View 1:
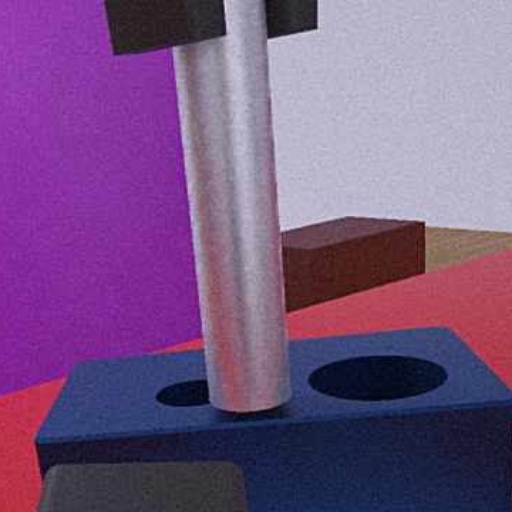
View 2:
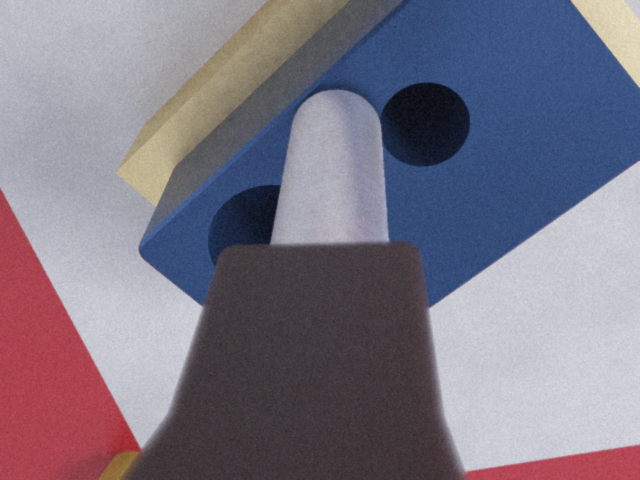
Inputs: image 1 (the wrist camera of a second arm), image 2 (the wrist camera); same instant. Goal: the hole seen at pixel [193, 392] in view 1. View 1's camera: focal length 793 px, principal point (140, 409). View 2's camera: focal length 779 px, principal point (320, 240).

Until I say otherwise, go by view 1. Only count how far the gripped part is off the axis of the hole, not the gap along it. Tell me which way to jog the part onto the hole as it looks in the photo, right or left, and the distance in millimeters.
Left, 12.6 millimeters
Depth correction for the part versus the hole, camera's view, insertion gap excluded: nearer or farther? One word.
farther
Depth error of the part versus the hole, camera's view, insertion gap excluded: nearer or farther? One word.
nearer
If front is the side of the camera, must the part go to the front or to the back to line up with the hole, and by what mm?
To the back, 12.0 mm.
